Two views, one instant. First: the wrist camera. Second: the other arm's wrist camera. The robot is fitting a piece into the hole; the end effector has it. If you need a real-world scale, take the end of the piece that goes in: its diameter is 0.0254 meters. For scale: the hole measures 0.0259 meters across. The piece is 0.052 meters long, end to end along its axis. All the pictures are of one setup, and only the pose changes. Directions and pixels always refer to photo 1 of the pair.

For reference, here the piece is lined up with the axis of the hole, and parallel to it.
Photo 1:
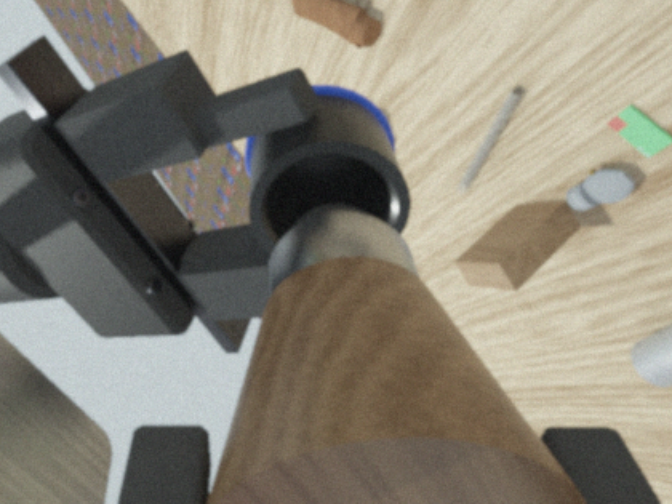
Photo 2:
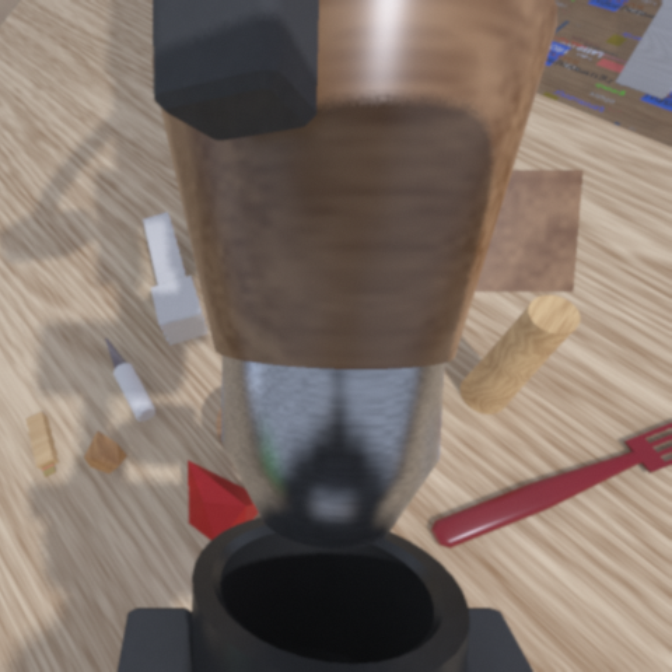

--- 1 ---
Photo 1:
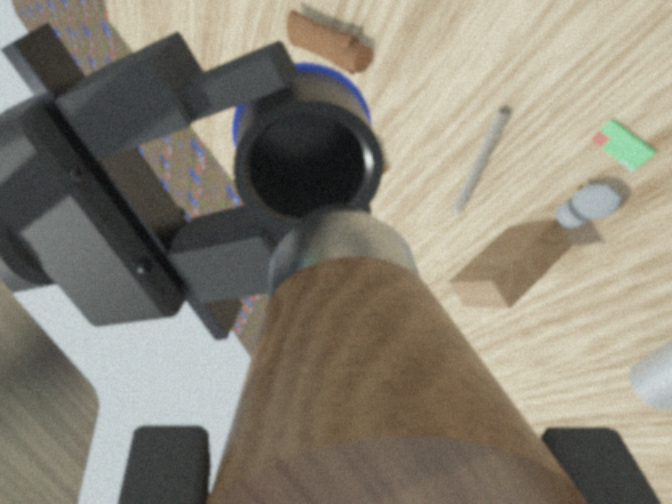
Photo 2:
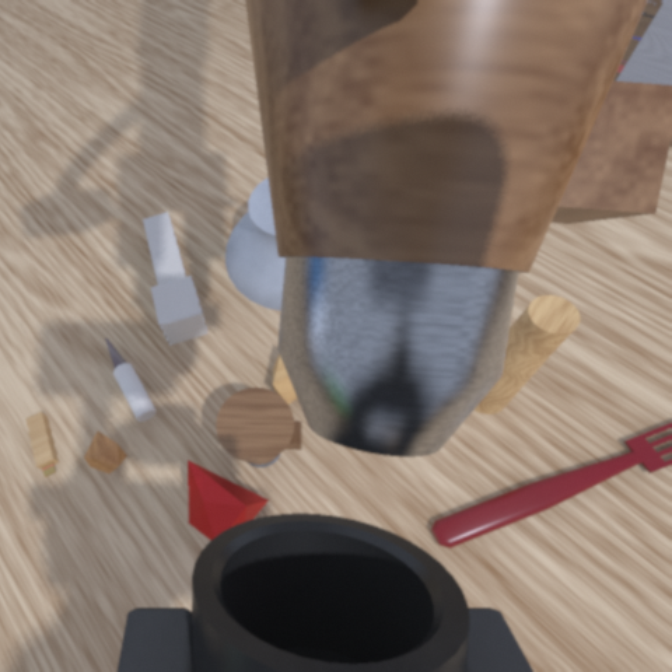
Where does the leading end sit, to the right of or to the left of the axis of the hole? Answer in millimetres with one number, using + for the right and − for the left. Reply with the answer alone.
3.0

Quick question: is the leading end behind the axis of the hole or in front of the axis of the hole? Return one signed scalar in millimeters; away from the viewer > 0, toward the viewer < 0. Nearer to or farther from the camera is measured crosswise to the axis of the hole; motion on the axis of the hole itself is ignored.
5.5

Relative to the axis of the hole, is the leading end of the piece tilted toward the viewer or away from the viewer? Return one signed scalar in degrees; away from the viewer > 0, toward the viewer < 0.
-4.6

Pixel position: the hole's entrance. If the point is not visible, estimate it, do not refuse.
(307, 171)

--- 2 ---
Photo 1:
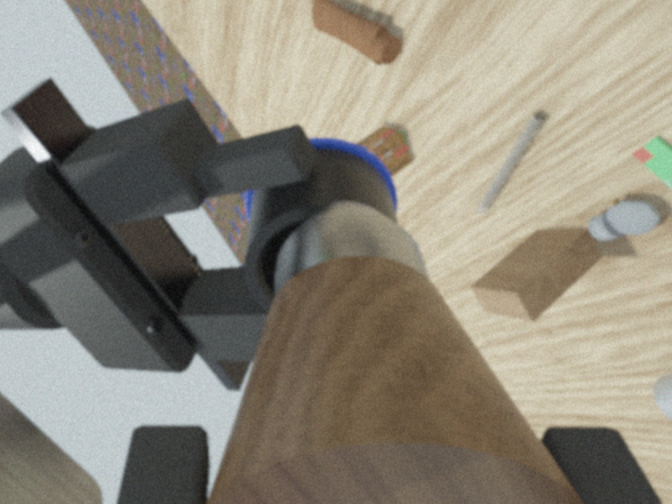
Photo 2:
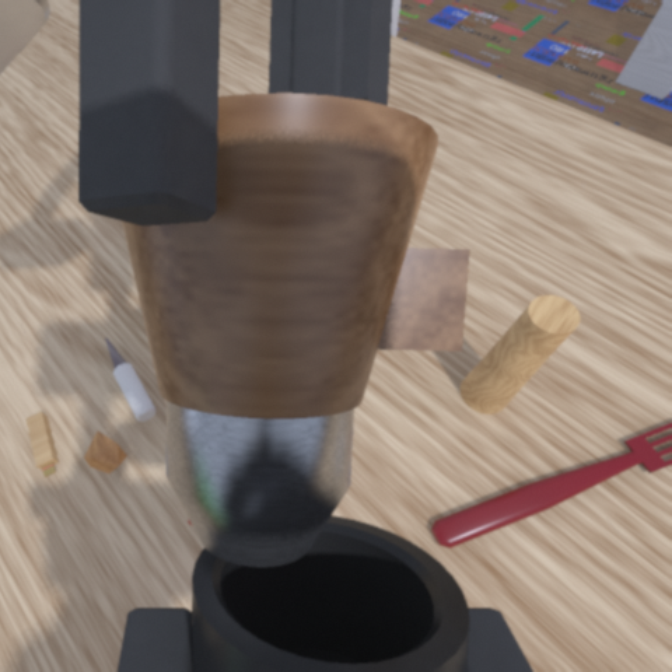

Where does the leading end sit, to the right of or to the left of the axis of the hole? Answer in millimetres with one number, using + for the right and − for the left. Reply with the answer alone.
4.3

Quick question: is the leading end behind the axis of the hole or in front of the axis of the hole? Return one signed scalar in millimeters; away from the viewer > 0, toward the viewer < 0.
-10.1

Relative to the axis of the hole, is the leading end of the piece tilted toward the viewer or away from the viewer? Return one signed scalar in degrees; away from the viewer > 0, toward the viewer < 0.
-1.1

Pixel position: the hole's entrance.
(325, 272)
